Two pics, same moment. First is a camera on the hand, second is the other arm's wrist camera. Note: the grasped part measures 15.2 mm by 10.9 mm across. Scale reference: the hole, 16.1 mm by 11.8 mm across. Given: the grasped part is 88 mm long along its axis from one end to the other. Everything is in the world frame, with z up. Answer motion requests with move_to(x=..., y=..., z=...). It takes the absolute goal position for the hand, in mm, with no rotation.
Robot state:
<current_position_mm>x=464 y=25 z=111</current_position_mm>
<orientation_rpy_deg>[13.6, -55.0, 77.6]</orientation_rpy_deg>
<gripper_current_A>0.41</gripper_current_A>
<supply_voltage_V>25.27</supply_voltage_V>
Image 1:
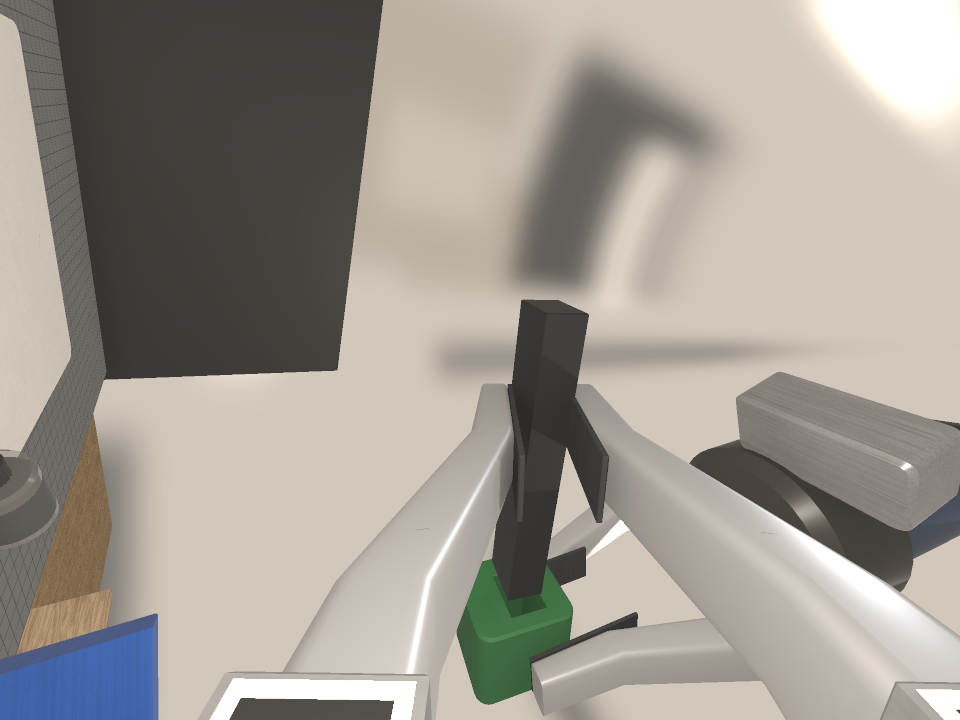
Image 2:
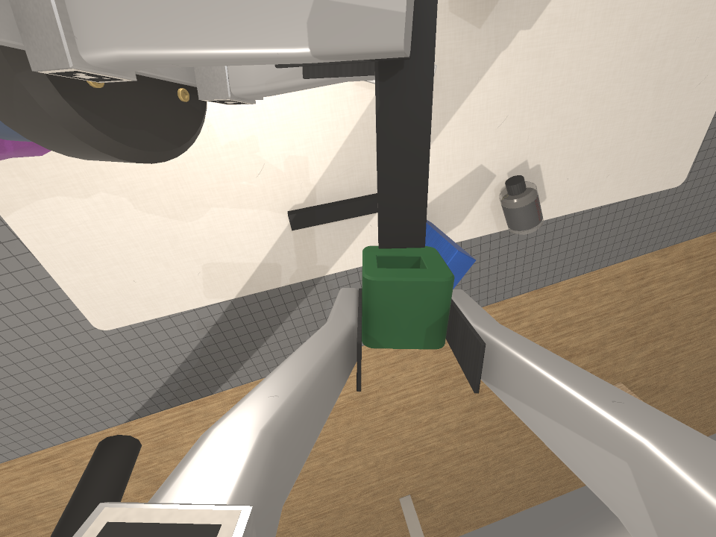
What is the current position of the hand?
x=464 y=25 z=111
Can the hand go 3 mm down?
move_to(x=464, y=25, z=108)
